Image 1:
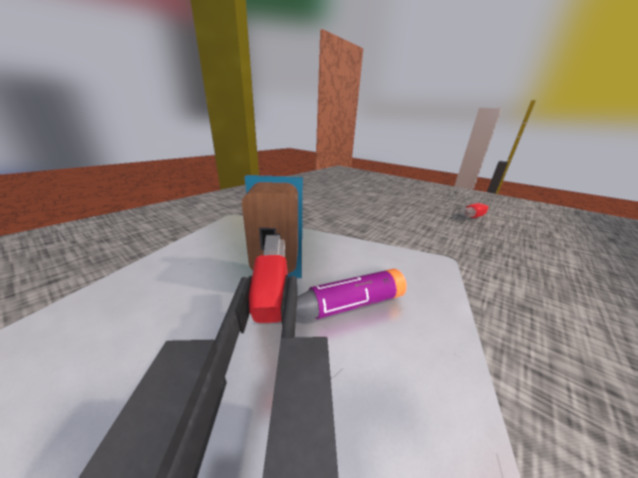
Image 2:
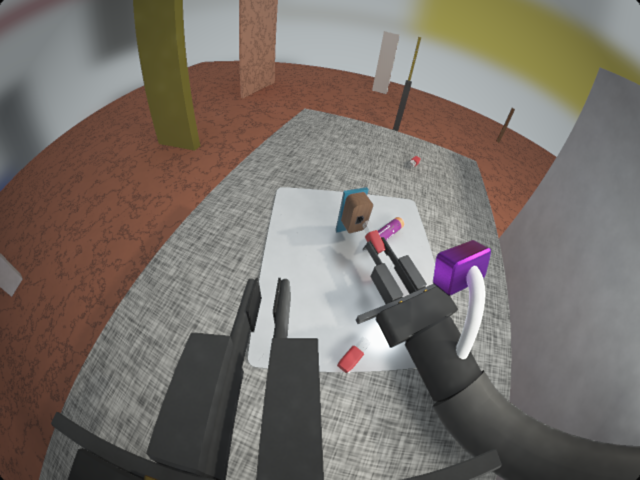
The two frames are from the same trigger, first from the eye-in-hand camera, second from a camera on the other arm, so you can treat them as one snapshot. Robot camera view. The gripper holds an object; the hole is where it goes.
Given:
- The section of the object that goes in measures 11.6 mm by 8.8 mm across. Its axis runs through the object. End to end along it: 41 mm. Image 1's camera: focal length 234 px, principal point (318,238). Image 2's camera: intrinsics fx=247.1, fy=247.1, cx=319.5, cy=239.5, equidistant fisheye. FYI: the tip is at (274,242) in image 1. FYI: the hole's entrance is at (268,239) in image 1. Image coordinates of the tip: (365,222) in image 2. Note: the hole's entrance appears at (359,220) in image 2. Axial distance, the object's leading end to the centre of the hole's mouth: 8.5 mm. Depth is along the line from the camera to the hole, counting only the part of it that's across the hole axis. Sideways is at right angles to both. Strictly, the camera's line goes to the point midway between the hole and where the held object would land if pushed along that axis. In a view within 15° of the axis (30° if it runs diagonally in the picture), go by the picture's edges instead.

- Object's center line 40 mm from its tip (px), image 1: (266,313)
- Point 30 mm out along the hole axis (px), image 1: (257,270)
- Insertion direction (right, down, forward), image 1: [-0.03, -0.47, 0.88]
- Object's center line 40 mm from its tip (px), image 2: (379,251)
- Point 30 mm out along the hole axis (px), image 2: (370,237)
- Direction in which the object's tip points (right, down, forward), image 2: [-0.35, -0.89, 0.30]
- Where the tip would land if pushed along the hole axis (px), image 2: (362,218)
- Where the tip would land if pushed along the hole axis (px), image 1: (276,235)
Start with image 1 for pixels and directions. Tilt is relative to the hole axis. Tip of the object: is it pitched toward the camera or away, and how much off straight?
Toward, 16°
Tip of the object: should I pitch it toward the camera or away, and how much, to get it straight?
Away, 16°
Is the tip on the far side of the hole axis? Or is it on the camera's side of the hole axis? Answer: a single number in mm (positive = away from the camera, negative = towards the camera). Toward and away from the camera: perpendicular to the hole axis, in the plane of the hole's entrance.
-3.7
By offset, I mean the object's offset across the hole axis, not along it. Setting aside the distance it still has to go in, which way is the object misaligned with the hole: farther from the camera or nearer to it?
Nearer
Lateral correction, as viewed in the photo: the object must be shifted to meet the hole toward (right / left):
Left
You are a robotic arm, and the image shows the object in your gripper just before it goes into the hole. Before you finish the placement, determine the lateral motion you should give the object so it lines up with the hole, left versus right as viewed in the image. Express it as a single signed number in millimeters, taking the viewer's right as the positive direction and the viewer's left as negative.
-3.6 mm
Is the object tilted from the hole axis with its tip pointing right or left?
Left
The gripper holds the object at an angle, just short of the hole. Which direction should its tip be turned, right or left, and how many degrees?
Right, 7 degrees
